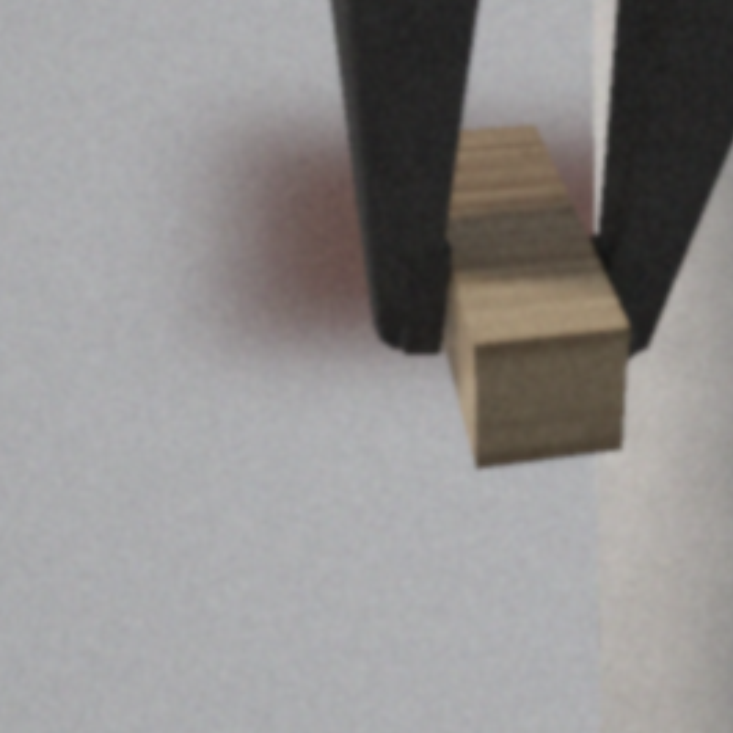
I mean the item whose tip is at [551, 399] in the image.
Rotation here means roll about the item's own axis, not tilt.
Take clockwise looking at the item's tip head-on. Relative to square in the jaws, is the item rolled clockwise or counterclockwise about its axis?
Counterclockwise

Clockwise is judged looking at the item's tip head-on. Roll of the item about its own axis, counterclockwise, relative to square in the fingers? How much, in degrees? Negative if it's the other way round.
10

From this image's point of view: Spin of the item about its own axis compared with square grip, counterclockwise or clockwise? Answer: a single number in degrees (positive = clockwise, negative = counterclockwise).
-10
